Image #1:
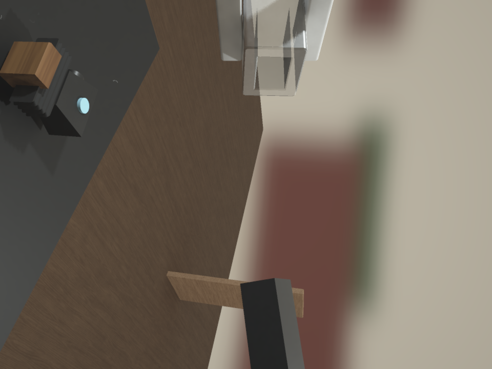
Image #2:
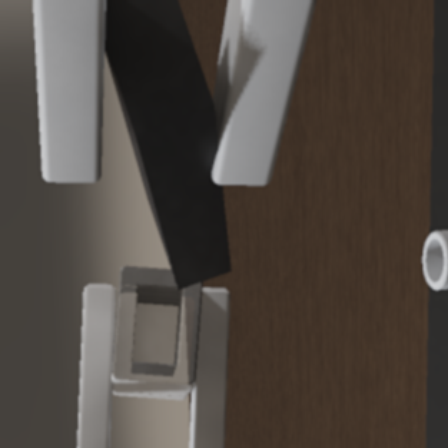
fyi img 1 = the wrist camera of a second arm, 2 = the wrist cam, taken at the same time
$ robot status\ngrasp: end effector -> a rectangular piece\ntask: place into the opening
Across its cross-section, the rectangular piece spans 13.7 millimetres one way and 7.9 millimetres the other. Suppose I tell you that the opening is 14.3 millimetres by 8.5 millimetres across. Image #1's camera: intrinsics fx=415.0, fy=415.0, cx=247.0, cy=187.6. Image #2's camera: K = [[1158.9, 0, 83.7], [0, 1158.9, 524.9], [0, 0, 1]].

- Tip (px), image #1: [266, 281]
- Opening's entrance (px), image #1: [272, 74]
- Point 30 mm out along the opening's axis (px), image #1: [274, 178]
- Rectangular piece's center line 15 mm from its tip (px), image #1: [276, 350]
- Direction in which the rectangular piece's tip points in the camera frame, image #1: [-0.13, -0.95, 0.28]
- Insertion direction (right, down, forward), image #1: [0.00, -0.94, 0.34]
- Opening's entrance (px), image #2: [157, 324]
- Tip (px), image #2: [189, 236]
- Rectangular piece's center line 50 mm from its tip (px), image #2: [156, 74]
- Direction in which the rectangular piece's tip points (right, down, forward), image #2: [0.16, 0.07, 0.99]
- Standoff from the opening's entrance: 54.5 mm
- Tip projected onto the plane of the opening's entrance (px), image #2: [170, 313]
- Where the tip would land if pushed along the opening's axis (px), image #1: [263, 79]
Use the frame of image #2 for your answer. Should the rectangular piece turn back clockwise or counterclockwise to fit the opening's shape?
clockwise
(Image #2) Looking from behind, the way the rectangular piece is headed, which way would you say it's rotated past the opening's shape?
Counterclockwise.
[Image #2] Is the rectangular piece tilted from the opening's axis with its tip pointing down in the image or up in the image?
Down
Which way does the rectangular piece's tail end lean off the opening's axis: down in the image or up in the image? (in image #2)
Up
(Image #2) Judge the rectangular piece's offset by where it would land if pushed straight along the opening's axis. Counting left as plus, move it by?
2.4 mm
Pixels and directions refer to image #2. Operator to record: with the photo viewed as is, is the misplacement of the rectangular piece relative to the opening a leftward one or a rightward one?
Rightward
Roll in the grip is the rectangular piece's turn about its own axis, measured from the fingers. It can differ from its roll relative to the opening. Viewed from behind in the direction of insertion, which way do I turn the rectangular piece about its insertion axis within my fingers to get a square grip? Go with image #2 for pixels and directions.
Clockwise
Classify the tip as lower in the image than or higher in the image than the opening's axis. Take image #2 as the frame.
Higher
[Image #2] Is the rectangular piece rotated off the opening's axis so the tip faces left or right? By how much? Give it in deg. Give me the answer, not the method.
Right, 8°
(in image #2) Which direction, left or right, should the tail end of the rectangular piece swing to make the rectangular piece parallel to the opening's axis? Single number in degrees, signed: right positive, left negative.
8
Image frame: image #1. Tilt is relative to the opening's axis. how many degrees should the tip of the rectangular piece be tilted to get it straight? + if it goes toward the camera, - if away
-3°
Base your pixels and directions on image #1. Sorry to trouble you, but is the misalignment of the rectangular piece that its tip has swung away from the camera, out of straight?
No
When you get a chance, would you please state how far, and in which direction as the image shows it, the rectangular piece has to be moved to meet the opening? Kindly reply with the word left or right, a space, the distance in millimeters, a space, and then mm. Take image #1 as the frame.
right 2.4 mm
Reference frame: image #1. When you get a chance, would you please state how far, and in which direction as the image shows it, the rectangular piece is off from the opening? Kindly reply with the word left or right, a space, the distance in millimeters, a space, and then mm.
left 2.4 mm
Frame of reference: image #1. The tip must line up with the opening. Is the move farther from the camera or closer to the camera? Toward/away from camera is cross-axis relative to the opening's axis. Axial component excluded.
Closer
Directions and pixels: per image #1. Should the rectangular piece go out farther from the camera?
No
